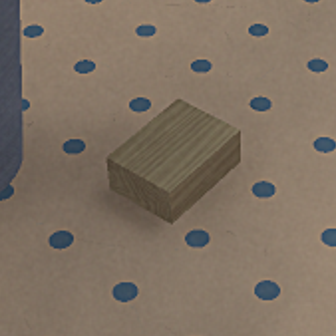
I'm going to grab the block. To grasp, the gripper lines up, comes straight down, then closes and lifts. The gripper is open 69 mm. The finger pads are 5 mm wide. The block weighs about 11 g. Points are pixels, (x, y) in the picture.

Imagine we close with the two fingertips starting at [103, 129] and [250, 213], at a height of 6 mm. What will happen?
It's held firmly, and lifts cleanly.
